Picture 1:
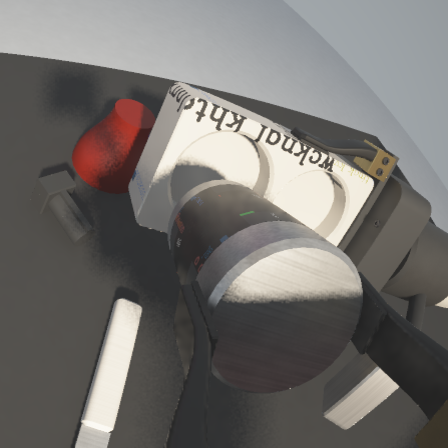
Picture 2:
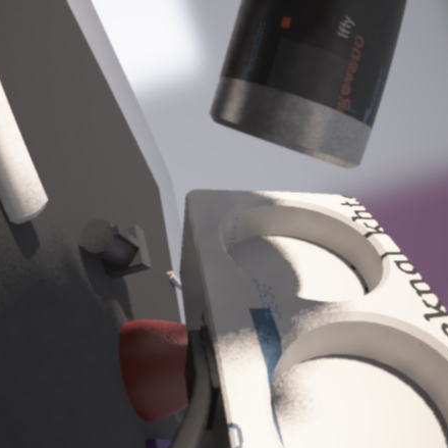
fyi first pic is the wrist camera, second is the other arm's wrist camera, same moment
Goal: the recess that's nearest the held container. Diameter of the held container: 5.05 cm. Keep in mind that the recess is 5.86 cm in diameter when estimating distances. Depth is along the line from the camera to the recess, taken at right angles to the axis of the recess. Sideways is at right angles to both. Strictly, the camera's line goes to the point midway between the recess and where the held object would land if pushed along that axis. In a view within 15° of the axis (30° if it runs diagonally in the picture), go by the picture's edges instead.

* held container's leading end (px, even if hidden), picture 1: (218, 230)
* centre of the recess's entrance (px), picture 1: (223, 183)
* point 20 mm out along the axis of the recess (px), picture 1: (235, 201)
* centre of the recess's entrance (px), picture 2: (306, 241)
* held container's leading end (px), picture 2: (283, 143)
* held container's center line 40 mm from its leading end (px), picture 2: (317, 26)
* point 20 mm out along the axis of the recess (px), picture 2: (320, 189)
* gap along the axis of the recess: 31.9 mm
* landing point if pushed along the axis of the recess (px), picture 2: (267, 228)
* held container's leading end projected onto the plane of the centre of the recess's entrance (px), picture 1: (201, 199)

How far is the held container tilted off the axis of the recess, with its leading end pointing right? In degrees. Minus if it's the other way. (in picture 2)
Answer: -7

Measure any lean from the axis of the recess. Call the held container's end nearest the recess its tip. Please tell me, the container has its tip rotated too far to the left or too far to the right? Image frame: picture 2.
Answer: Too far to the left.

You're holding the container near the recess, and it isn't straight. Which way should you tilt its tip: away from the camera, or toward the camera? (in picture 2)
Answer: away

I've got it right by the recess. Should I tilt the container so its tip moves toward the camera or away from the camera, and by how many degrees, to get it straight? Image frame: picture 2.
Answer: Tip away from the camera, 16°

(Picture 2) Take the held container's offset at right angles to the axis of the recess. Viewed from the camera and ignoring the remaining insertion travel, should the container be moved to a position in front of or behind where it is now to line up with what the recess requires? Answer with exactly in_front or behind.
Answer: in_front

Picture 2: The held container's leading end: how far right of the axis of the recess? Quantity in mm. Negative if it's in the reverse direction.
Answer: -14.7
